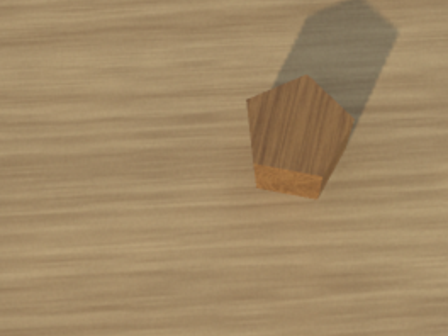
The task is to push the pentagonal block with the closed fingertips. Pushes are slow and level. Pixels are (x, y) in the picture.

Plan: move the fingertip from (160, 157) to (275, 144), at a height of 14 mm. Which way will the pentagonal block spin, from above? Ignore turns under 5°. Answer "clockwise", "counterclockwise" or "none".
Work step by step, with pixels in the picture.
In the picture, it goes mostly right.
The center of mass is at (295, 140).
The push's line passes through the center of mass.
Pushing right, through the center of mass, slides it with almost no turn.
Answer: none
